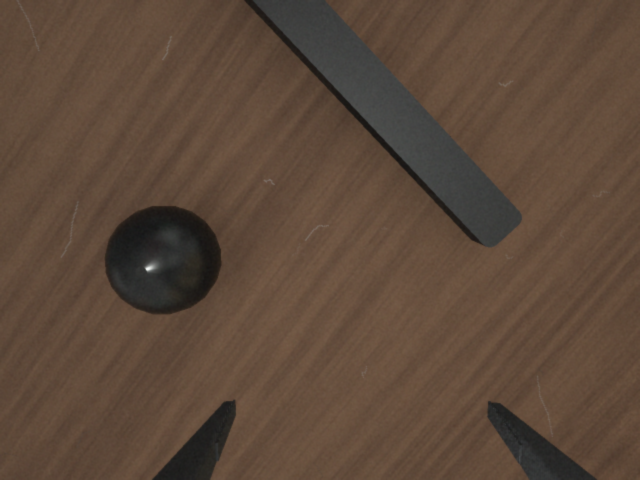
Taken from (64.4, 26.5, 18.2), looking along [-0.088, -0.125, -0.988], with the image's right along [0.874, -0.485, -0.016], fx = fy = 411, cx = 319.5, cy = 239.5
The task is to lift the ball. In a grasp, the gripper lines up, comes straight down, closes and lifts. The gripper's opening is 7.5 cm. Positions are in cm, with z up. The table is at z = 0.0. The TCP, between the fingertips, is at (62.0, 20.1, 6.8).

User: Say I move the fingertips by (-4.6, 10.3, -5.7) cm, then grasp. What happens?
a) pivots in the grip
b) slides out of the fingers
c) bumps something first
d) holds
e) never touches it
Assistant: e

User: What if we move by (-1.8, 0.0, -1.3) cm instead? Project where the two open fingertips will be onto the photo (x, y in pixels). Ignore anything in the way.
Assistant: (197, 410) and (422, 412)
